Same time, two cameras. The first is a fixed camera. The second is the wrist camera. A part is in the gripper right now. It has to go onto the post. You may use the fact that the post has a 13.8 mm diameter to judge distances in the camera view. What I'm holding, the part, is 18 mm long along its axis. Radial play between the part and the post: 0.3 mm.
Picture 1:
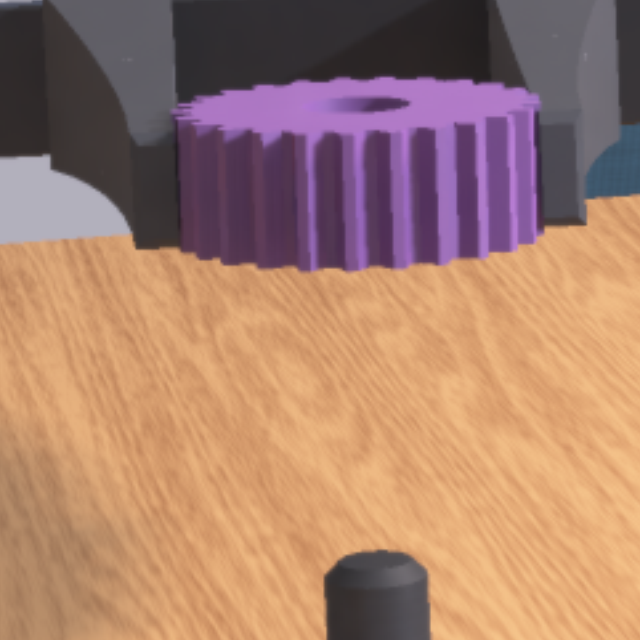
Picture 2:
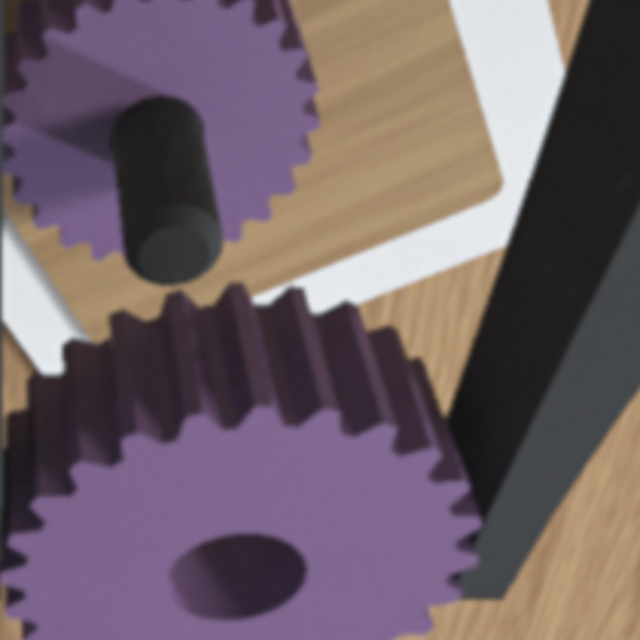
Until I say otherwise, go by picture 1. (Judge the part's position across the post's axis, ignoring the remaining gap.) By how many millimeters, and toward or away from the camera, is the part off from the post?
5 mm away from the camera.
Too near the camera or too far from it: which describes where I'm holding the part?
Too far from it.
